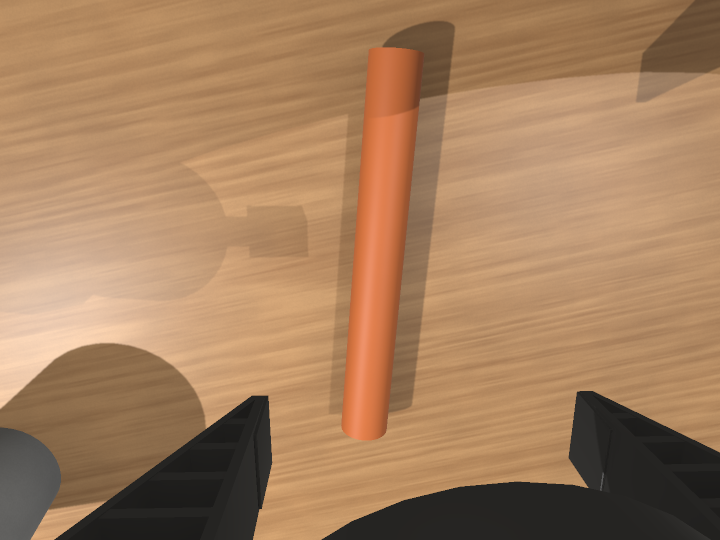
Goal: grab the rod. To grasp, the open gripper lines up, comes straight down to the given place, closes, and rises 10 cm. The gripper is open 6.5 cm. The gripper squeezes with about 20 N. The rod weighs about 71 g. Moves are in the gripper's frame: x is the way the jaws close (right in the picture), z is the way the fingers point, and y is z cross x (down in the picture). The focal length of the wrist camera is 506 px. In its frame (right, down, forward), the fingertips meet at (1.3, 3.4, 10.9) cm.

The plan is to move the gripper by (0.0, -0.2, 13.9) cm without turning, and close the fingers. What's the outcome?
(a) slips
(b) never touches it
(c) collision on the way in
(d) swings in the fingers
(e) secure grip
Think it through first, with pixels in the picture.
Open fingertips: (313, 257) and (449, 256)
Their height above the table: 0.8 cm
Way in: clear.
The fingers overlap it by 1.6 cm from their tips.
Width at the pads: 2.4 cm
Once gripped, the pads press on it head-on.
Weight: about 71 g
Center of mass: (378, 258), 0.0 cm horizontally from the middle of where it's gripped
The pads can hold that.
Answer: e
